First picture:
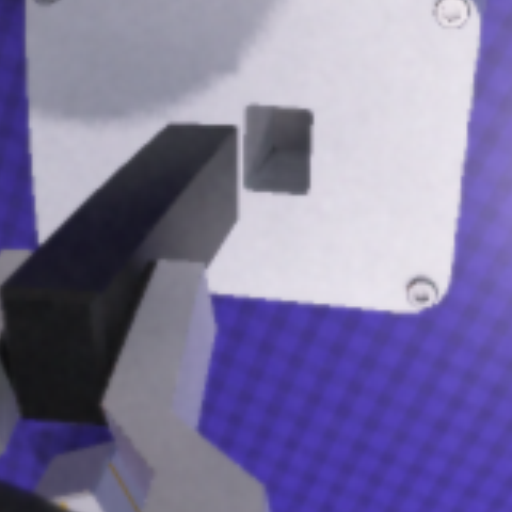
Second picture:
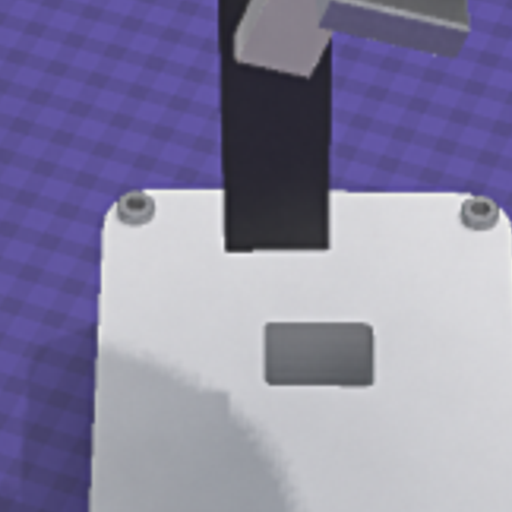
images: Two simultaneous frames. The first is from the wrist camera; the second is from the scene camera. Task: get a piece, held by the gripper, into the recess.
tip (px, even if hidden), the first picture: x=204, y=171
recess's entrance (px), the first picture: x=277, y=150
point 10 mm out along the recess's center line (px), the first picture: x=265, y=167
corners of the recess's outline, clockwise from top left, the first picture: x=244, y=103, x=313, y=109, x=309, y=196, x=242, y=190
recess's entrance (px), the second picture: x=318, y=353
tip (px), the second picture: x=276, y=228
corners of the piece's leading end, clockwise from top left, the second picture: x=227, y=204, x=323, y=203, x=325, y=251, x=228, y=253
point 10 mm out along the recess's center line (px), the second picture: x=320, y=314
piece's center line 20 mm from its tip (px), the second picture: x=275, y=136
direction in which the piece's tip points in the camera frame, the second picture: [0.03, 0.68, 0.74]
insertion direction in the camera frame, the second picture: [0.01, 0.66, 0.75]
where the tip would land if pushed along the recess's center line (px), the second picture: x=271, y=373
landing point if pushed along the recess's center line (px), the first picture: x=256, y=111
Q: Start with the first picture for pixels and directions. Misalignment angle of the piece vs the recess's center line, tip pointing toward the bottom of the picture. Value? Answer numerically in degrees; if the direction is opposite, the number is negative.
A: 1.4
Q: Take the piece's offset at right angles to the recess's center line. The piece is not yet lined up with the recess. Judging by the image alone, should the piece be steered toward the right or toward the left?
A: Toward the right
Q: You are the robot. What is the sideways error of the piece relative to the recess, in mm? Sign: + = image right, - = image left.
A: -3.2 mm
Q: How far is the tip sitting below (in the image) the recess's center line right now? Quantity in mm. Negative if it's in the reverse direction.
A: -8.5
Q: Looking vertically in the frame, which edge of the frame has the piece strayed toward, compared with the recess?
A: The top edge
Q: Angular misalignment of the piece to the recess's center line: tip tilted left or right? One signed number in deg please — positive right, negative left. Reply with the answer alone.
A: -1.7
